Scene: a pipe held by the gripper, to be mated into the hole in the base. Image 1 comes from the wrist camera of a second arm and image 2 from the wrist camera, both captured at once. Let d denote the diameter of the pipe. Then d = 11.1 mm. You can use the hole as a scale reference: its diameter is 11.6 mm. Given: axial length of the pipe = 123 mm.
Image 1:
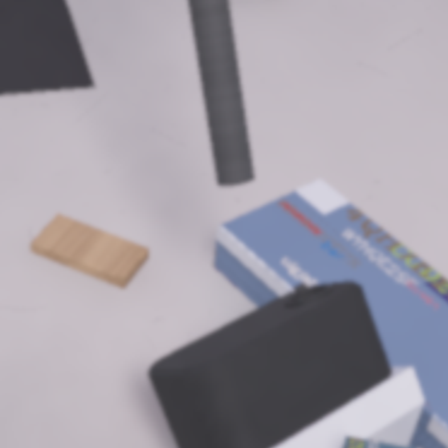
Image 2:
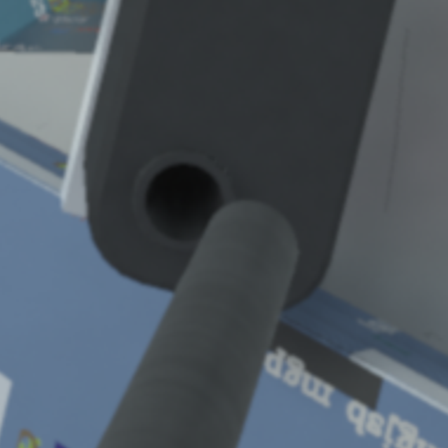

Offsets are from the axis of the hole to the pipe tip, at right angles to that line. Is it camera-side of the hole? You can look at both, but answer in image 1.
Yes.
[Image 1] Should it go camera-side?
No.
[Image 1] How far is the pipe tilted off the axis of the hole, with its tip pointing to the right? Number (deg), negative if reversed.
-12
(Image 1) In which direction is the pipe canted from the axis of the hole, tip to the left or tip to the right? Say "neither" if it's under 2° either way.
Left
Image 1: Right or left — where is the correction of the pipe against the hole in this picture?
Right
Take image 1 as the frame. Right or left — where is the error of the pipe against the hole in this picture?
Left
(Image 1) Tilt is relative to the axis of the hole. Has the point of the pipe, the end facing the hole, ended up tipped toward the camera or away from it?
Away from it
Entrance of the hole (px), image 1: (308, 293)
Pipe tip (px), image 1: (236, 181)
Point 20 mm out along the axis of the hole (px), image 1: (284, 229)
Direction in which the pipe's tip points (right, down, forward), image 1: [0.17, 0.91, 0.37]
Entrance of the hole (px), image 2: (184, 202)
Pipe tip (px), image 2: (251, 245)
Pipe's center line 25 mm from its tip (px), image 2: (218, 325)
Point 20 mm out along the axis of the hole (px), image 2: (197, 249)
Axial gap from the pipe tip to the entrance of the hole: 38 mm
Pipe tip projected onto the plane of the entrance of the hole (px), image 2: (217, 156)
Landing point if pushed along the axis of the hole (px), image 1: (282, 303)
